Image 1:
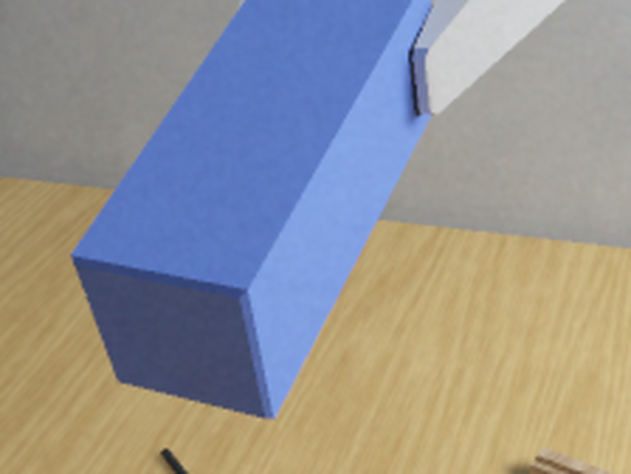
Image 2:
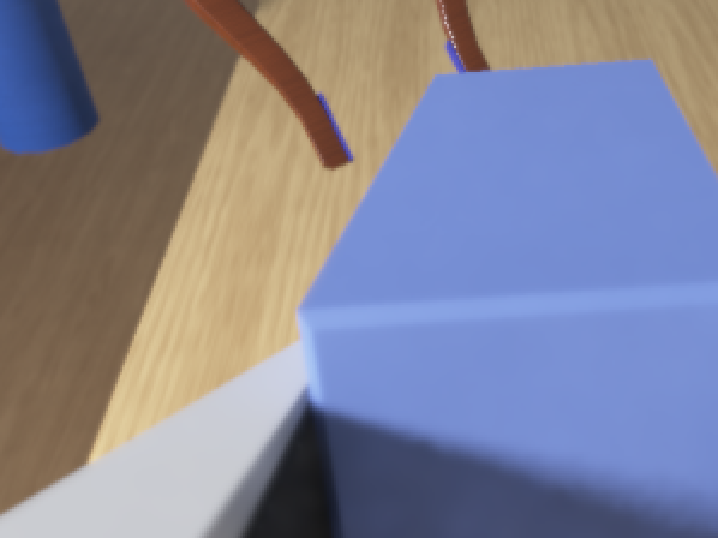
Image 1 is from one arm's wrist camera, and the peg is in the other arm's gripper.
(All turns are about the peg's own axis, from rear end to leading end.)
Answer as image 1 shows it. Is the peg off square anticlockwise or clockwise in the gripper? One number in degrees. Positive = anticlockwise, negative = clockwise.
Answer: -4.1
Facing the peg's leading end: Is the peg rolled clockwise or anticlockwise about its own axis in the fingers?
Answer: Clockwise
